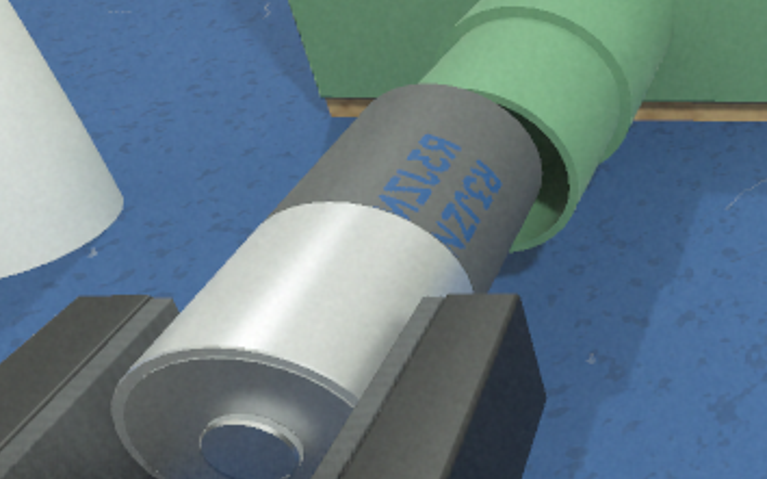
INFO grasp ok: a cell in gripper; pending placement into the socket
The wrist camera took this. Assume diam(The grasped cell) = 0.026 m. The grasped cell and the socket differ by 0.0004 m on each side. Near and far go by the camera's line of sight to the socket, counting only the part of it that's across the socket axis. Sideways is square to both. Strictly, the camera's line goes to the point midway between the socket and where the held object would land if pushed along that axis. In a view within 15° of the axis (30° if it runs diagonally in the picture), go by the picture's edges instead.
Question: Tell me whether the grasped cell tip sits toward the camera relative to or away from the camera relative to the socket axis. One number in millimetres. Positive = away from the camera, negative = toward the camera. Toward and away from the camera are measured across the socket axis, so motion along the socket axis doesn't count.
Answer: -1.7
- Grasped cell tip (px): [450, 159]
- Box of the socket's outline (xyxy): [384, 96, 569, 245]
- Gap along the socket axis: 2.2 mm
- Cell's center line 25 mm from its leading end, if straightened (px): [365, 270]
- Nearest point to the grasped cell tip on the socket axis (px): [472, 183]
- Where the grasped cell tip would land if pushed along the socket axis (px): [456, 151]
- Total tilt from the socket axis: 2°
